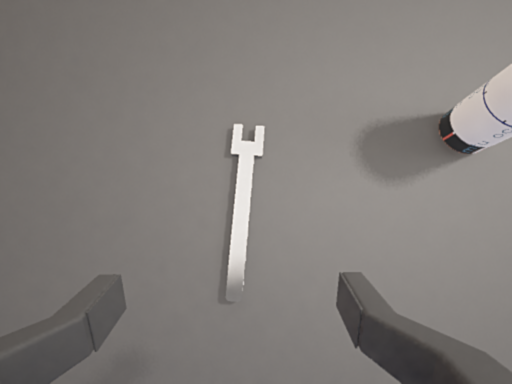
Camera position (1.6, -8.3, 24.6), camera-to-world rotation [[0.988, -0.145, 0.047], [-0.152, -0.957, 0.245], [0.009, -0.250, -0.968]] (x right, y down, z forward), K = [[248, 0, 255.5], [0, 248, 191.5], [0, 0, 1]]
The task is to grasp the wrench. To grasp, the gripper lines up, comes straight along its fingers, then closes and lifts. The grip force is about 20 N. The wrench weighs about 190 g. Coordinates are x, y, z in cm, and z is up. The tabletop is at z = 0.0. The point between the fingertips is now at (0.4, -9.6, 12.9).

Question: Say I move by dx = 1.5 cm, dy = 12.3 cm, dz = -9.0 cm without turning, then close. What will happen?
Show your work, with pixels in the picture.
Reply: Open fingertips: (187, 133) and (290, 132)
Their height above the table: 3.8 cm
Way in: clear.
Between the pads: nothing. They close 2.9 cm short of it.
Answer: The fingers miss it, and close on air.

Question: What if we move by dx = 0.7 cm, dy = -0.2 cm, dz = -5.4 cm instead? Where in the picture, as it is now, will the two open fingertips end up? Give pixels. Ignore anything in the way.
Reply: (176, 281) and (321, 280)
